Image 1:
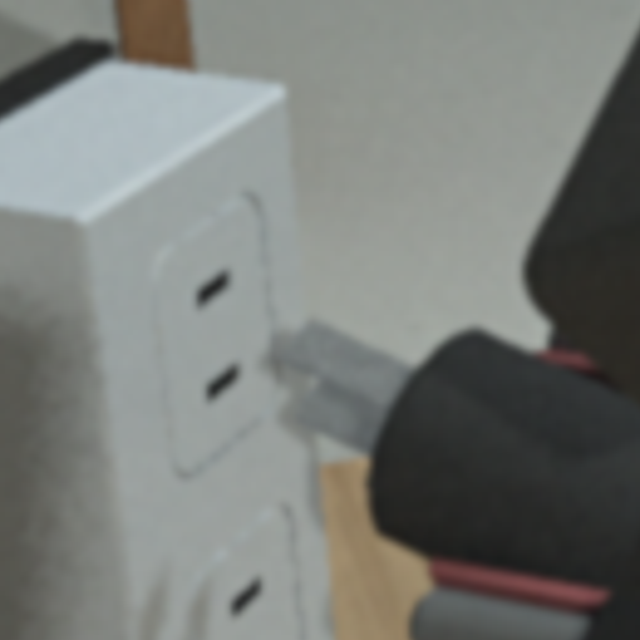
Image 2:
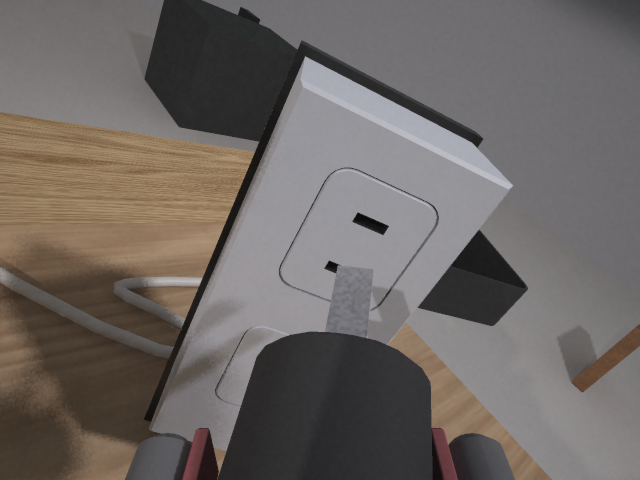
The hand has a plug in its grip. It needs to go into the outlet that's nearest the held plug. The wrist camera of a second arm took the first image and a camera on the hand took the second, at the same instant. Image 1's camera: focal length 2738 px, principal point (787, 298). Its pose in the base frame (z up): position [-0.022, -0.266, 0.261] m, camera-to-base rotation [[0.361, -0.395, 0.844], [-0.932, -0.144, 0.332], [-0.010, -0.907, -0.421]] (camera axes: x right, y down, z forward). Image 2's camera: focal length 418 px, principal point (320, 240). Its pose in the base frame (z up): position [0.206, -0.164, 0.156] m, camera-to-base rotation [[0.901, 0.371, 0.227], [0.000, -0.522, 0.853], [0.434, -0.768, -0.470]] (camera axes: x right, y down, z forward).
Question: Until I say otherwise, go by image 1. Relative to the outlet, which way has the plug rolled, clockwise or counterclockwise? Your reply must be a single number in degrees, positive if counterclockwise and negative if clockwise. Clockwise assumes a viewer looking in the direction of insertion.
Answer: +26
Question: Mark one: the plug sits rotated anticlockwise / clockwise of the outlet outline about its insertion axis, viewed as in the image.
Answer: anticlockwise
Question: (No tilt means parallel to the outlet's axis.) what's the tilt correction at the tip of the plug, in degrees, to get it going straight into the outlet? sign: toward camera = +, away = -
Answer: -4°
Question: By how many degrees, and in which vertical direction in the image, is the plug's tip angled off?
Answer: 15° up
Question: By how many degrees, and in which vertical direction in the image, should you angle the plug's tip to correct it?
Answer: 15° down
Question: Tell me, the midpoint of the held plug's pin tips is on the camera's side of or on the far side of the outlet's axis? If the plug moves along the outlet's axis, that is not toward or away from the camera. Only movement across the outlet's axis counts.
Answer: Far side
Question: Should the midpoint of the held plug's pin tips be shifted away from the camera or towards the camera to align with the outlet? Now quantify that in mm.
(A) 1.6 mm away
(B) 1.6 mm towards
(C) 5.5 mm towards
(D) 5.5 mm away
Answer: B
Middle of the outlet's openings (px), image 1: (217, 335)
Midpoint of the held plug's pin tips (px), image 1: (300, 369)
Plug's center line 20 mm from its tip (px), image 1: (440, 436)
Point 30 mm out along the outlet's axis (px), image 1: (436, 373)
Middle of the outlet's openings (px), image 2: (355, 248)
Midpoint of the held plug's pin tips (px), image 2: (354, 291)
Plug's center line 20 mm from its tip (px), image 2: (339, 391)
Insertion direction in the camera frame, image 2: [0.00, -0.52, 0.85]
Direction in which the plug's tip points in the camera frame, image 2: [0.17, -0.67, 0.72]
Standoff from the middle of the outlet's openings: 11.2 mm
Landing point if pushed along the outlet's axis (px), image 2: (350, 258)
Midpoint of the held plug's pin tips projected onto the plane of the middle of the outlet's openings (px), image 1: (221, 355)
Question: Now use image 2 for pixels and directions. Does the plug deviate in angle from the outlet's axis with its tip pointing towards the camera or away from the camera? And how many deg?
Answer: 10° towards
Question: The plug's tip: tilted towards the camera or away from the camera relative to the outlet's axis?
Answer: Towards
